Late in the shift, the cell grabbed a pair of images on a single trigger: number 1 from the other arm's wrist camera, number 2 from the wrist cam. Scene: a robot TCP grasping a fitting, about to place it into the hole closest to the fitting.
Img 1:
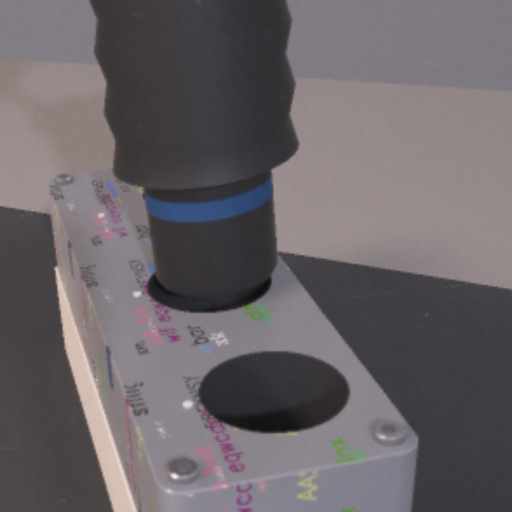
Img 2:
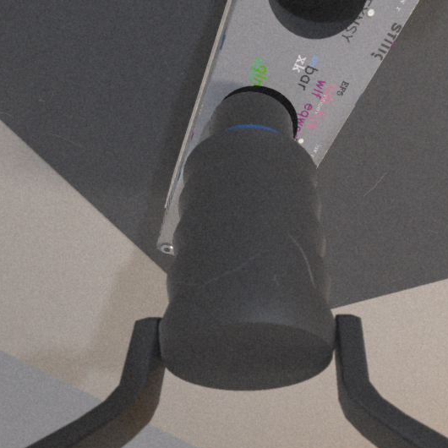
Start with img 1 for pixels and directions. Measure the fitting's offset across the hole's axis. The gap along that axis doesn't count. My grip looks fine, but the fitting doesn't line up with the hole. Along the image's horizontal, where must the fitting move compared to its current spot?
To the left of it.
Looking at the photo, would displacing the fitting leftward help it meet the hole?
Yes
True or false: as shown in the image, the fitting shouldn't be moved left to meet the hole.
False
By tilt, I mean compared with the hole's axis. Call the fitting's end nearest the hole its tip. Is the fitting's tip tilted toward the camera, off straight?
Yes.
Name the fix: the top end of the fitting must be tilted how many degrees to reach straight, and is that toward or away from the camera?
2 degrees toward the camera
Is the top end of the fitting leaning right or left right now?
Left
